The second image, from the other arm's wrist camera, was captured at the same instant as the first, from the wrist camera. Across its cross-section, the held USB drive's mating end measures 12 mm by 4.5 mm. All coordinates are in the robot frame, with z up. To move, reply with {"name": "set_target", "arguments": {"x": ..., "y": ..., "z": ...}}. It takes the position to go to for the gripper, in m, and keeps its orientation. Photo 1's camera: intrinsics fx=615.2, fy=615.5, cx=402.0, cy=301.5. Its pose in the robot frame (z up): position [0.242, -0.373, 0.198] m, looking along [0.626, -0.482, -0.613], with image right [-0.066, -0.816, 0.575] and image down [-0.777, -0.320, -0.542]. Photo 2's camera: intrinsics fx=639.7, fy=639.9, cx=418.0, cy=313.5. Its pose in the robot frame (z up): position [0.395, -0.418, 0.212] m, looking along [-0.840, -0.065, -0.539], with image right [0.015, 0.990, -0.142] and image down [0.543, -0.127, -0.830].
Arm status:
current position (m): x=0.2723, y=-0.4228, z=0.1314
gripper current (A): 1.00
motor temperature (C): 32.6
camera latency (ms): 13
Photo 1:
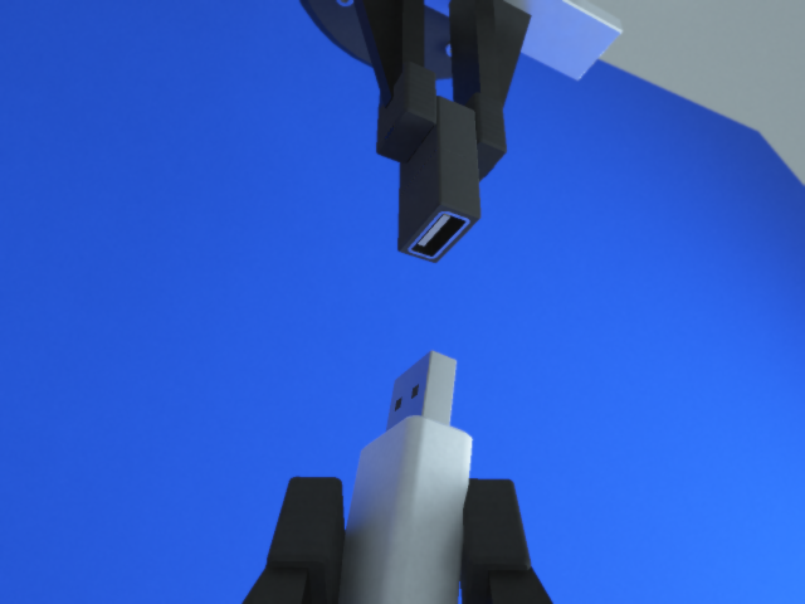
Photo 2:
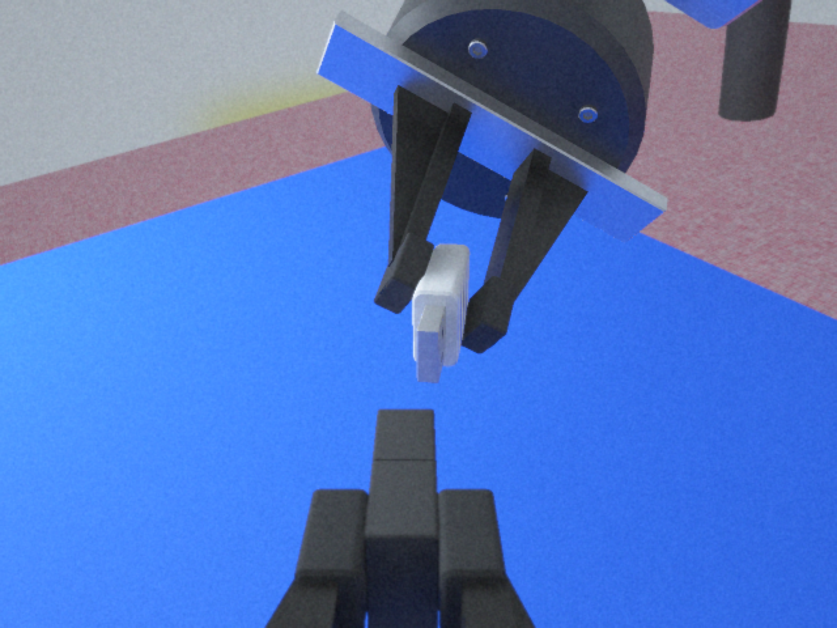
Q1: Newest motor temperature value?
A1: 32.6 C
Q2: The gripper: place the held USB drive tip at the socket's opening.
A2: {"name": "set_target", "arguments": {"x": 0.3005, "y": -0.4266, "z": 0.1346}}
